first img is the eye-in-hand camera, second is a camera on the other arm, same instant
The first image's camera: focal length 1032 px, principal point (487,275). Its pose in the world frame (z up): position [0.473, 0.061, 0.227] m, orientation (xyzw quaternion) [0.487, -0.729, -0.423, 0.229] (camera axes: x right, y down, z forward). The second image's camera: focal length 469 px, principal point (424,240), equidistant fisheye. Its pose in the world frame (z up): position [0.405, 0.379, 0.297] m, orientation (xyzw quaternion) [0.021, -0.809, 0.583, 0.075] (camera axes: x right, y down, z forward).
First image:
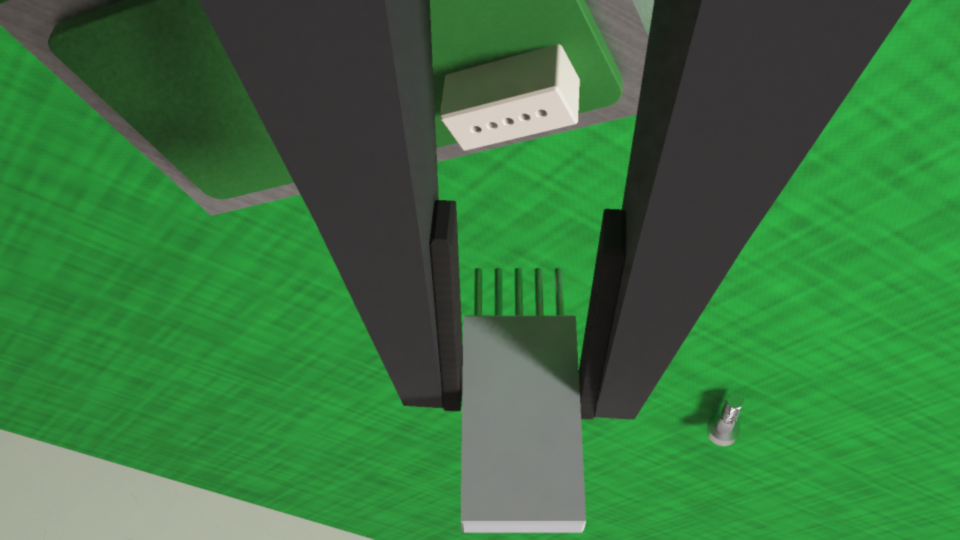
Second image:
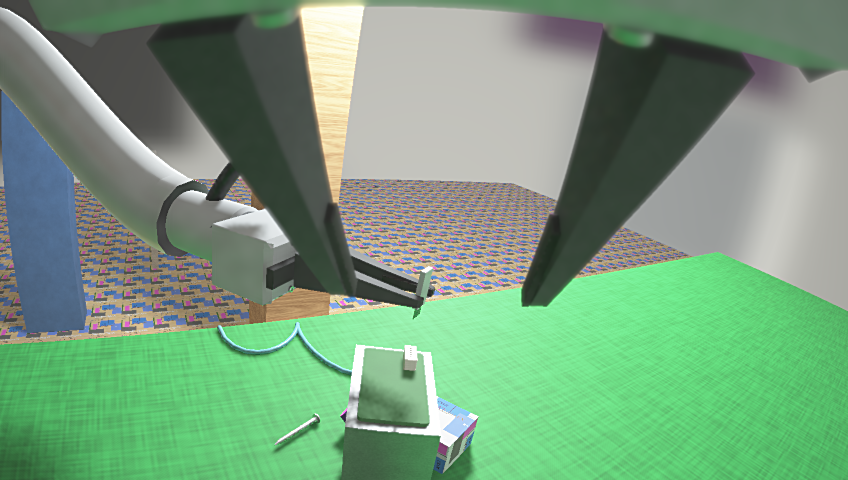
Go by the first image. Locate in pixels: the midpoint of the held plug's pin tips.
(518,269)
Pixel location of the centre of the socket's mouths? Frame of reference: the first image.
(508,121)
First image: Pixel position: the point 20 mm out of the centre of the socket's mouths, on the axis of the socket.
(497,237)
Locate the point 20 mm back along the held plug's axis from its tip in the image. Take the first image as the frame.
(521,416)
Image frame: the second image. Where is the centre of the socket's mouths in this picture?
(410,352)
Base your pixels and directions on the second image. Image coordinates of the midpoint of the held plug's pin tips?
(416,316)
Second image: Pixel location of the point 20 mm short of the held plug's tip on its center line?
(422,288)
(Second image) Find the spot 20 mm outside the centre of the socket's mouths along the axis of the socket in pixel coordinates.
(415,326)
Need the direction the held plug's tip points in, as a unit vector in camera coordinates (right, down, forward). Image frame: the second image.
[-0.21, 0.94, 0.25]
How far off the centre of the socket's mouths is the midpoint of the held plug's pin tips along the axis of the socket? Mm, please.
25.7 mm
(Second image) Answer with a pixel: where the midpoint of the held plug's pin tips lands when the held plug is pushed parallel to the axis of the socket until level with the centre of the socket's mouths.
(410,349)
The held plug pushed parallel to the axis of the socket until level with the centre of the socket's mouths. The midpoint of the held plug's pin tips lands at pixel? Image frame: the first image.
(529,116)
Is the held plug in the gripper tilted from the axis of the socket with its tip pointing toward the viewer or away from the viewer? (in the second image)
Toward
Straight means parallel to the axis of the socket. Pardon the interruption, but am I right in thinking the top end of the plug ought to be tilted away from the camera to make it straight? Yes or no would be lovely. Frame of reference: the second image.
No
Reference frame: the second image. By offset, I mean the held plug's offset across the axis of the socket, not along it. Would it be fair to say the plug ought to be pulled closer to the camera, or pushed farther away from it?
pulled
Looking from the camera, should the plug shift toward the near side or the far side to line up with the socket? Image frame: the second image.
Near side
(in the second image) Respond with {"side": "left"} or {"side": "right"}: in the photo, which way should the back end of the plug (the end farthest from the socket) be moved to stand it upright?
{"side": "left"}
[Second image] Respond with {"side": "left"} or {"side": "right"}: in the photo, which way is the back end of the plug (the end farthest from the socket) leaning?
{"side": "right"}
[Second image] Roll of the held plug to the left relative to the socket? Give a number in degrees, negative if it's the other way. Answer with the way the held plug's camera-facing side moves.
25
